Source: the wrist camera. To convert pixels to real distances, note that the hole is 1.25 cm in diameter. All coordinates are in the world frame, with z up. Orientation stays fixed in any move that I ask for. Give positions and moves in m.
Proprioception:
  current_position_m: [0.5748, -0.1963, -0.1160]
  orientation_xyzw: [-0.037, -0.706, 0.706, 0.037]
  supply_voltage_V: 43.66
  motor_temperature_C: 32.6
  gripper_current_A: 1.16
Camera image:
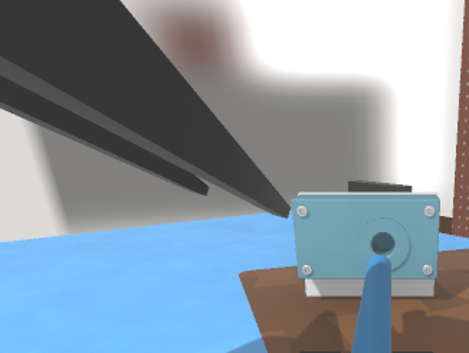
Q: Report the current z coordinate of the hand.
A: -0.1160
